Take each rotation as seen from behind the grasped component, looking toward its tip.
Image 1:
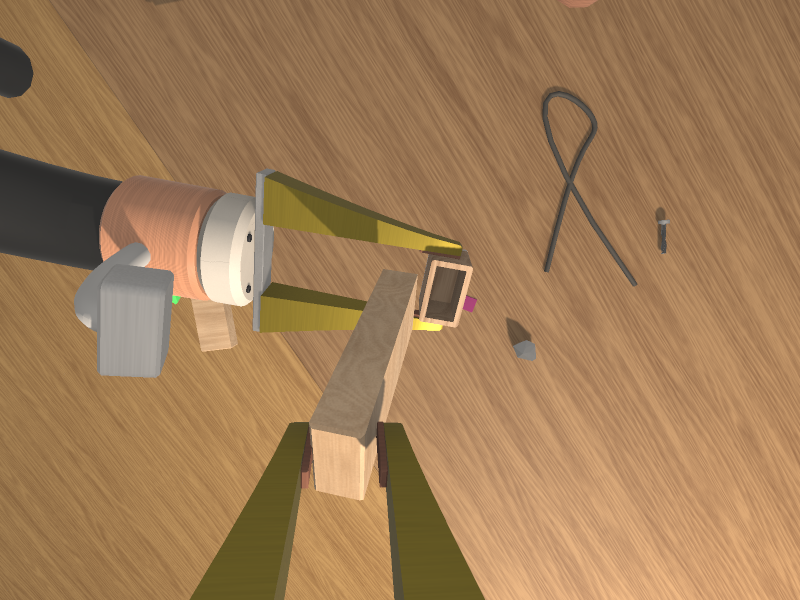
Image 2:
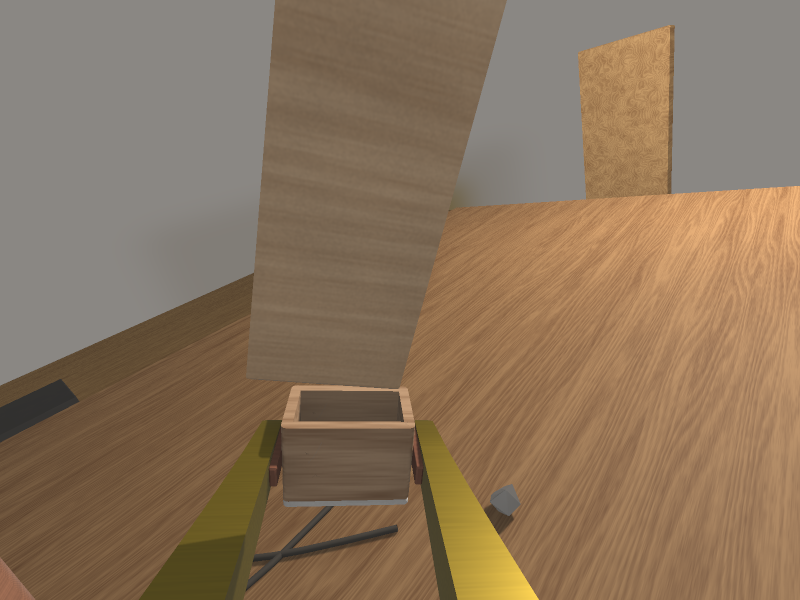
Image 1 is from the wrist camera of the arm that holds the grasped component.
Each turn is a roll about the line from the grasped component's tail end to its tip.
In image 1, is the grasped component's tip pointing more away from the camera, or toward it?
Away

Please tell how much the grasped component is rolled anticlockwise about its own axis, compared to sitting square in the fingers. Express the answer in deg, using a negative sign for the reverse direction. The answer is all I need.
2
